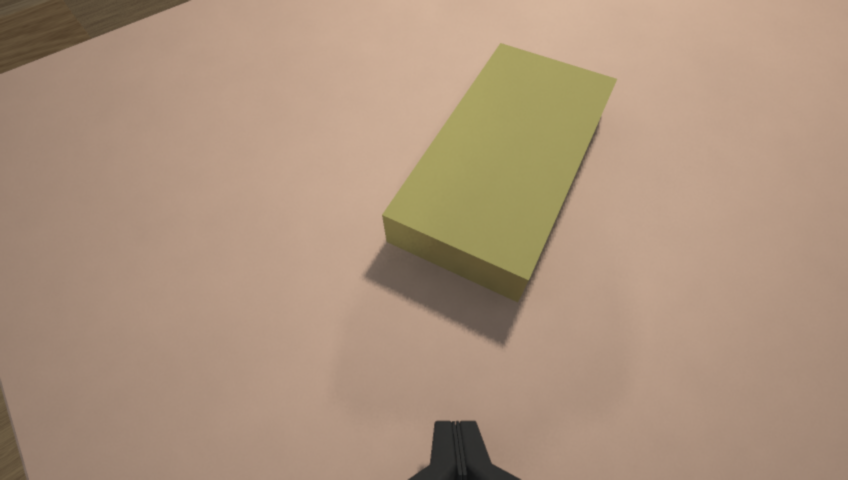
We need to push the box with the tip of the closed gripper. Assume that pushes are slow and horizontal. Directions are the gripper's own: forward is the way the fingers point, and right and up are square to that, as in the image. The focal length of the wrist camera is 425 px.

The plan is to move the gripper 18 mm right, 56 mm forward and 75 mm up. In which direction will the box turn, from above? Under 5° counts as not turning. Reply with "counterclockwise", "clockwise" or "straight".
straight

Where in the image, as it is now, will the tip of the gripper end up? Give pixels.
[484, 223]
